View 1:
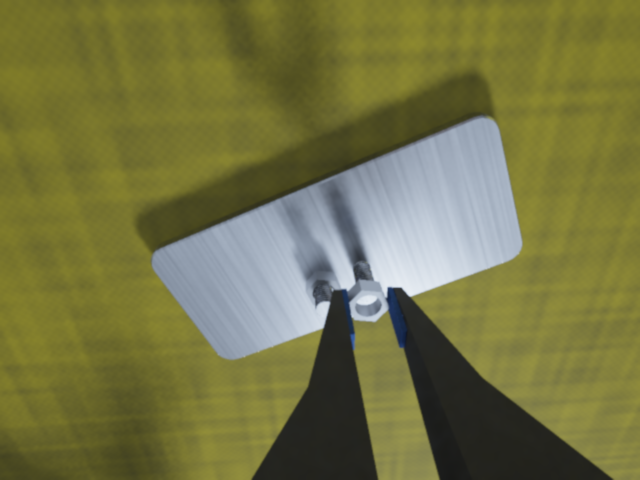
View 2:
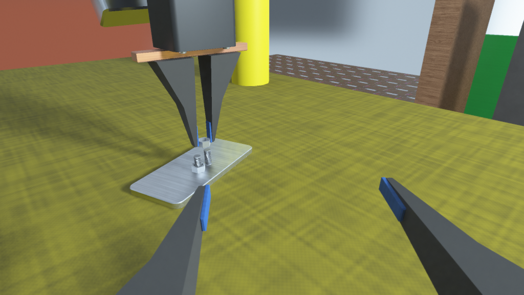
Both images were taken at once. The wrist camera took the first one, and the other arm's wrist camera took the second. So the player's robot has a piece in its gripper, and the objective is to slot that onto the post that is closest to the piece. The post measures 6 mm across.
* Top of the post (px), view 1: [368, 293]
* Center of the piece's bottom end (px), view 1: [365, 294]
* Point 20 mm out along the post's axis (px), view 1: [380, 344]
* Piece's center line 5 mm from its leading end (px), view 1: [368, 306]
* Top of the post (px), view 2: [207, 149]
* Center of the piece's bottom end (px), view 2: [203, 145]
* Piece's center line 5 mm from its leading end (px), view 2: [203, 139]
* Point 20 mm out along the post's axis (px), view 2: [205, 126]
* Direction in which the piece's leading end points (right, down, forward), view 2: [0.00, 0.91, 0.42]
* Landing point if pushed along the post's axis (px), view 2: [204, 149]
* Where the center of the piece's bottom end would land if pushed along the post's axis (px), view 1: [363, 287]

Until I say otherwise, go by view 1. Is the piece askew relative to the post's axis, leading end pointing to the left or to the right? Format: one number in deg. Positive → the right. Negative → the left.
0

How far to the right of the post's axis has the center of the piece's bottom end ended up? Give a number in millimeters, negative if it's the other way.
-0.7

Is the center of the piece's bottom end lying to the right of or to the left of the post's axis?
Left

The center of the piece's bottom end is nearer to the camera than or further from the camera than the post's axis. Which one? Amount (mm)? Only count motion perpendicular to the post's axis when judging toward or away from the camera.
Nearer, 2.6 mm

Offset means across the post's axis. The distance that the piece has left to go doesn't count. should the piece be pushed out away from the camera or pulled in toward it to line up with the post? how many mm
pushed out away from the camera, 2.6 mm

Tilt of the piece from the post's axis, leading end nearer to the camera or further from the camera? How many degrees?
0°
